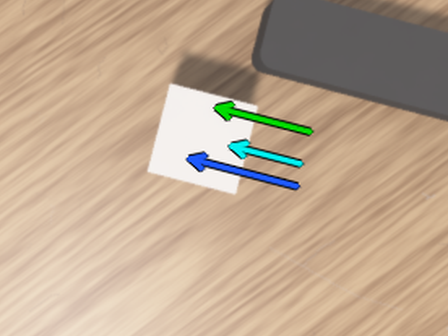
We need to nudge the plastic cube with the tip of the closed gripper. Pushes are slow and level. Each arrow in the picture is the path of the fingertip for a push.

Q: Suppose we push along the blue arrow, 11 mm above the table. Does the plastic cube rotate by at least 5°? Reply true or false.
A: true
